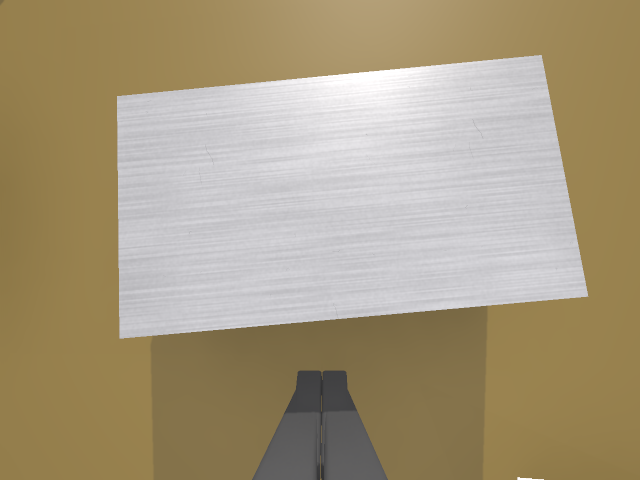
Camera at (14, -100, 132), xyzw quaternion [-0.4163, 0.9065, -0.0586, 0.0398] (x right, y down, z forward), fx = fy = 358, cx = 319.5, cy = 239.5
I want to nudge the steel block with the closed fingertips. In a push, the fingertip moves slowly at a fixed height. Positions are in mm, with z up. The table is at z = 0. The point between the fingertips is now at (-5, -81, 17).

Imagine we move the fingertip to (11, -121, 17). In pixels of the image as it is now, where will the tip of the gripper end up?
(384, 255)

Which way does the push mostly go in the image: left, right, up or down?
up

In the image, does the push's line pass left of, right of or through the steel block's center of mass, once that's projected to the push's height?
Right of it

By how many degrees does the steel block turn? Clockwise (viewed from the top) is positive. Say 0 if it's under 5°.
-15

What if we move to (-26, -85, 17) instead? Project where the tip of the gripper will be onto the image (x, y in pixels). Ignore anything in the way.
(379, 423)

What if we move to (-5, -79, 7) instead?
(317, 375)

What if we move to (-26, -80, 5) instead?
(363, 422)

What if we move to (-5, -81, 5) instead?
(322, 369)

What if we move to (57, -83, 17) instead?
(203, 223)
